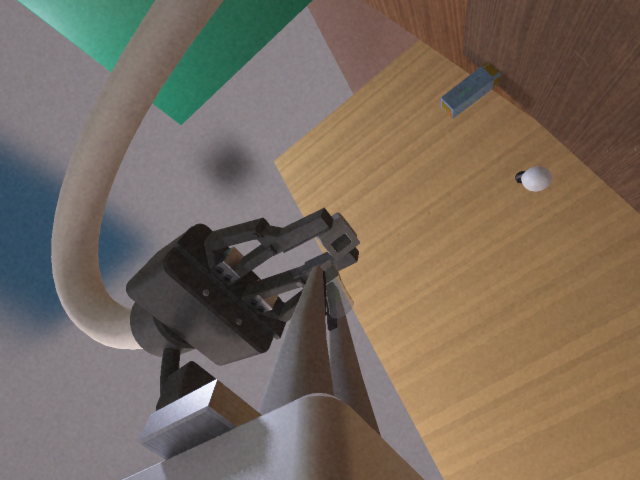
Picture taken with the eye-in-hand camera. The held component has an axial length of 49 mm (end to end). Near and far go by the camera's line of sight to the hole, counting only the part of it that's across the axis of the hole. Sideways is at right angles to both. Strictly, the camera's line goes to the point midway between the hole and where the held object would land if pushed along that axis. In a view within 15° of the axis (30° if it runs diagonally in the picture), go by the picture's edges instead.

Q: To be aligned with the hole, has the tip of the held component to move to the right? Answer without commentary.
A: Yes

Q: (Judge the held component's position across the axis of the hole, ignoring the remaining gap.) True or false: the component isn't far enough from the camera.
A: False

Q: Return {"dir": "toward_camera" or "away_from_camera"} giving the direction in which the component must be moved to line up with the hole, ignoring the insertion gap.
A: {"dir": "toward_camera"}

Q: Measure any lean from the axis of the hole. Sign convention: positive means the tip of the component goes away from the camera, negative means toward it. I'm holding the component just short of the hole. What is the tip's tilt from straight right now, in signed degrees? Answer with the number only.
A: 5

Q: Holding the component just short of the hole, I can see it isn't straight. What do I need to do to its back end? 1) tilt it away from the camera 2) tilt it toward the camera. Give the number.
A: 1
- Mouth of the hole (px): (341, 243)
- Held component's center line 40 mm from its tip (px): (338, 298)
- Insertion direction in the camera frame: [-0.17, -0.34, 0.92]
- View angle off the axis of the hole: 25°
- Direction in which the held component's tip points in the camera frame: [-0.12, -0.28, 0.95]
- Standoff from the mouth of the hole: 10.9 mm
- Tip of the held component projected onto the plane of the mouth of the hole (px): (322, 258)
